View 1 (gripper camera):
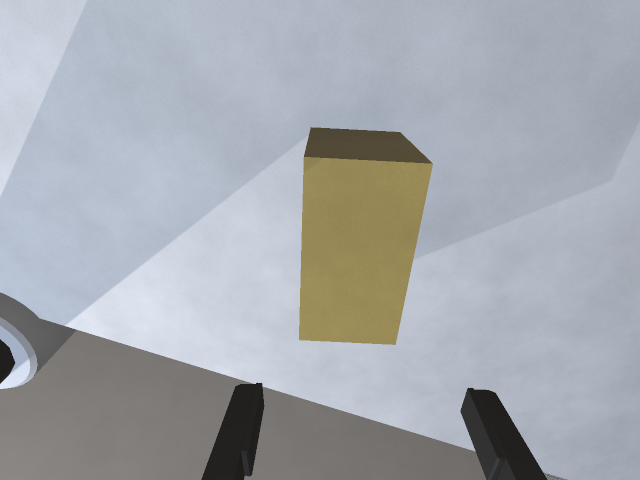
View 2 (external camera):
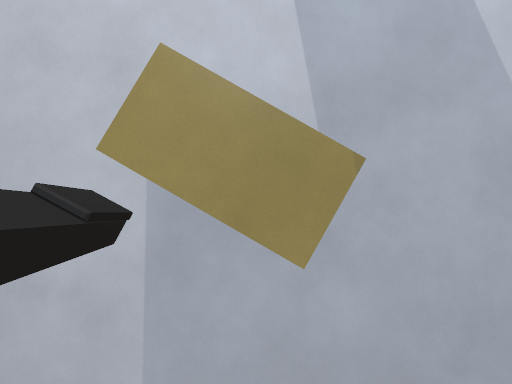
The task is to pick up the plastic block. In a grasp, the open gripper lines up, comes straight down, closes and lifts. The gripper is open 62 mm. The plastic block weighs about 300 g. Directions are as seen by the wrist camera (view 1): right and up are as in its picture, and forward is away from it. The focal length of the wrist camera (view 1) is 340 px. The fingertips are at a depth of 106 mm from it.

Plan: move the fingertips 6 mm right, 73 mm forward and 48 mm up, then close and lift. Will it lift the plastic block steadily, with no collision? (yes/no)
yes

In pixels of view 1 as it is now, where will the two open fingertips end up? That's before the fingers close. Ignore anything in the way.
[297, 239] and [415, 242]

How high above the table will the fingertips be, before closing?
43 mm

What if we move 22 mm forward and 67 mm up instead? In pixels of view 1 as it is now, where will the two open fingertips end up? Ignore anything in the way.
[273, 190] and [438, 193]

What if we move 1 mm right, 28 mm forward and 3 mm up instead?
[278, 354] and [436, 358]

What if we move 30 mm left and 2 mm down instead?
[167, 401] and [366, 406]

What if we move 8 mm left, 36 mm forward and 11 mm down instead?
[258, 382] and [407, 386]
